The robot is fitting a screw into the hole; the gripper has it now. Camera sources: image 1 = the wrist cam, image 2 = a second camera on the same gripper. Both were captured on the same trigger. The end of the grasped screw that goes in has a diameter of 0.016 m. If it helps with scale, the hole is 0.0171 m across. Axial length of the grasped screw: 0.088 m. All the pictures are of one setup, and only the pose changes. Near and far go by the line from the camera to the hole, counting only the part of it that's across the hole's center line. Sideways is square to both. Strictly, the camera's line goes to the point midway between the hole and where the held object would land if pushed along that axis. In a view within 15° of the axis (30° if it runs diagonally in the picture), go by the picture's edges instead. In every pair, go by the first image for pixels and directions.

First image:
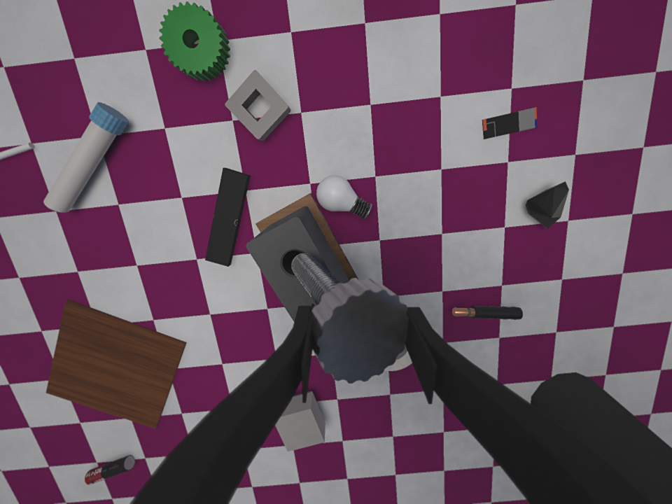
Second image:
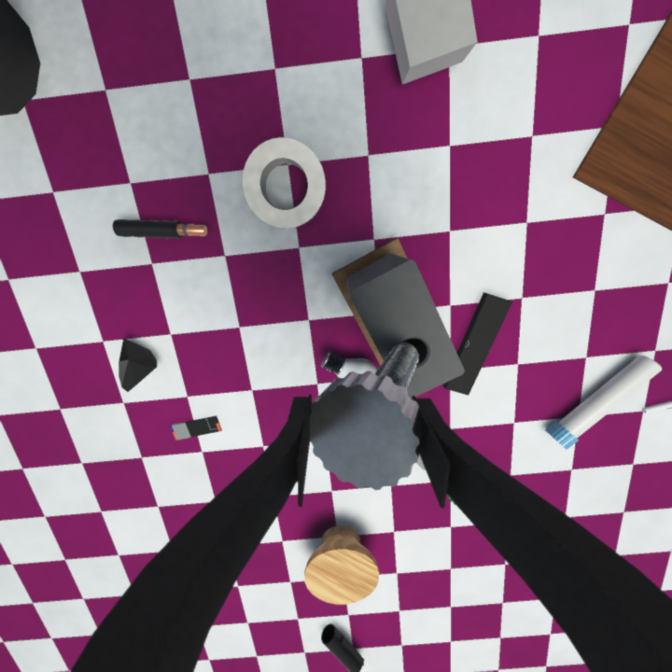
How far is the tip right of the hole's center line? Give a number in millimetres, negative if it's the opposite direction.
5
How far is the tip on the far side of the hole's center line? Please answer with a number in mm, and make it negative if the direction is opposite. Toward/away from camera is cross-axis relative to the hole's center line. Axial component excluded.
-2
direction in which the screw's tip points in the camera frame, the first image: [-0.37, -0.27, 0.89]
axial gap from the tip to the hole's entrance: 3 mm

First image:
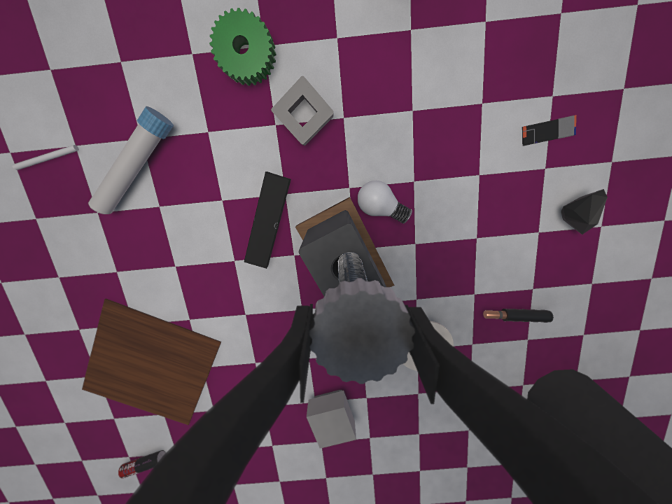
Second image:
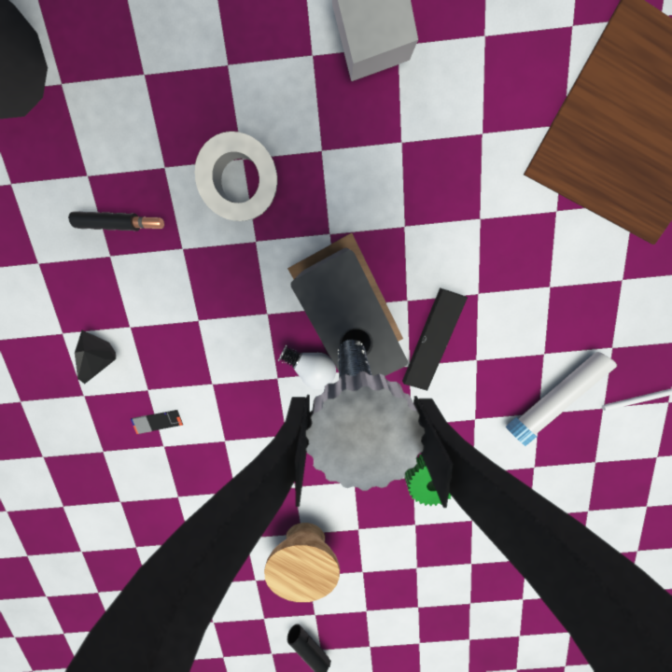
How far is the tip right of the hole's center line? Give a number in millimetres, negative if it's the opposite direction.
3
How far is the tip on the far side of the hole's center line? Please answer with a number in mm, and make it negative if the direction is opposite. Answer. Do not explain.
-4
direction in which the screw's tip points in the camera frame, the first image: [0.00, -0.28, 0.96]
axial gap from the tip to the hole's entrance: 2 mm
